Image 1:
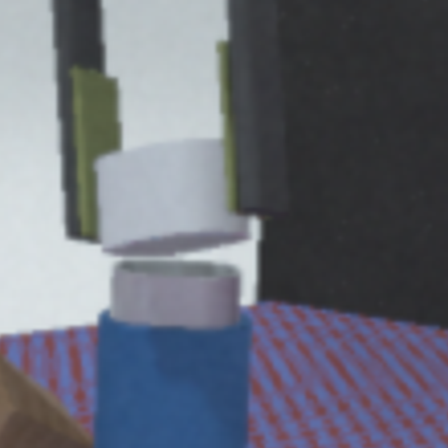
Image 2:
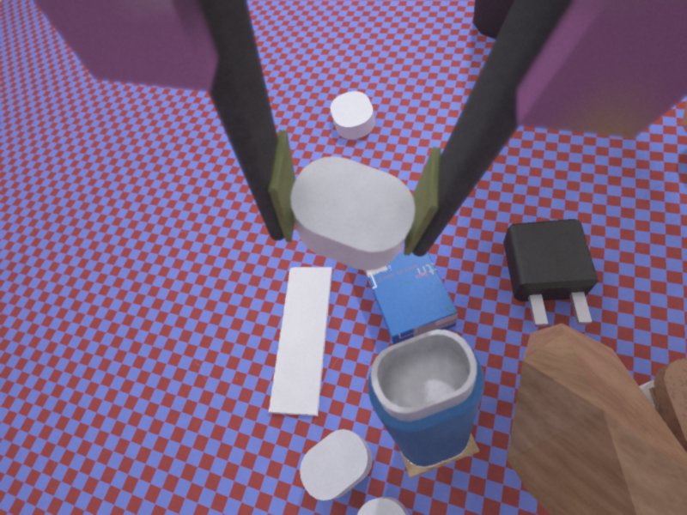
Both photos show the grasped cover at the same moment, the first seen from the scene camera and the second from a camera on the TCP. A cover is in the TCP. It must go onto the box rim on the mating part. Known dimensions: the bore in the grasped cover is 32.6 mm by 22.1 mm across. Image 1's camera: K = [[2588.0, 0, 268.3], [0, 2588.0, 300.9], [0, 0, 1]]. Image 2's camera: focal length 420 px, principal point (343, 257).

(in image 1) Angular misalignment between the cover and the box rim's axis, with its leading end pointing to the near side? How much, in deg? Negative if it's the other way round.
19
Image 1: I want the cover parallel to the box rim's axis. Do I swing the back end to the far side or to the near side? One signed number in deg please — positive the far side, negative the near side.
-19
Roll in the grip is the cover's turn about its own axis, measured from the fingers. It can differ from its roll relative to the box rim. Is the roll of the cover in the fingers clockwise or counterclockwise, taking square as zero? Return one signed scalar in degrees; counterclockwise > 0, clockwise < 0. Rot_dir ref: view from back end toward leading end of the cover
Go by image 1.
-15
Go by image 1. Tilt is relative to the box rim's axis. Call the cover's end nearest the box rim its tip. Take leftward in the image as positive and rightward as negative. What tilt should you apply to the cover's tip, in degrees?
6°
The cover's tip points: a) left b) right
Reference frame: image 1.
b
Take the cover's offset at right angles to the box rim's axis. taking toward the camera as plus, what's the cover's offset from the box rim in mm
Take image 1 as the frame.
+47.6 mm
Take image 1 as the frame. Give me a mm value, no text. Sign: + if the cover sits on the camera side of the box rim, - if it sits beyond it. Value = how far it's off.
47.6
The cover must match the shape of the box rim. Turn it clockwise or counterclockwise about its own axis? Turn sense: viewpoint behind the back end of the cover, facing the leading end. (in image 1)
Counterclockwise
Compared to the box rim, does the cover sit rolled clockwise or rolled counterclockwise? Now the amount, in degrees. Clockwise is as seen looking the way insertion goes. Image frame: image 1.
40° clockwise
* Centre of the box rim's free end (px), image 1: (176, 267)
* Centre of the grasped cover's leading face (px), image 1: (176, 245)
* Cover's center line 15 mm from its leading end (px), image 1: (172, 177)
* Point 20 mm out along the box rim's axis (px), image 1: (179, 184)
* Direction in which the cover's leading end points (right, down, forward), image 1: [0.07, 0.99, -0.12]
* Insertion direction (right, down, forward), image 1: [-0.04, 0.98, 0.21]
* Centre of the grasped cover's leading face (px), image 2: (350, 227)
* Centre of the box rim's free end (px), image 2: (422, 369)
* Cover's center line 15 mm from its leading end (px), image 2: (352, 209)
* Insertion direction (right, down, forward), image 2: [0.20, 0.52, 0.83]
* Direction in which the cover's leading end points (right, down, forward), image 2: [-0.02, 0.29, 0.96]
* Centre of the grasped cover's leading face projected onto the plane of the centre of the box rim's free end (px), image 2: (357, 251)
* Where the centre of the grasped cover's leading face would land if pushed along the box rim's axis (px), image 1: (173, 311)
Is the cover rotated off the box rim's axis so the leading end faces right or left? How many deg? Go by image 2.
10° left
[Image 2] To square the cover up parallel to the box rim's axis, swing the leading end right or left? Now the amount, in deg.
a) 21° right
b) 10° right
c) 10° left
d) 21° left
b
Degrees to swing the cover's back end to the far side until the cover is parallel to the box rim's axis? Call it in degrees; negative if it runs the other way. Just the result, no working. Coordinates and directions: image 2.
18
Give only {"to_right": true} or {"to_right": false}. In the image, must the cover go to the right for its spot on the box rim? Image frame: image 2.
{"to_right": true}
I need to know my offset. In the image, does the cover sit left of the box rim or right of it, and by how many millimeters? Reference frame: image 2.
Left of it, 10.1 mm
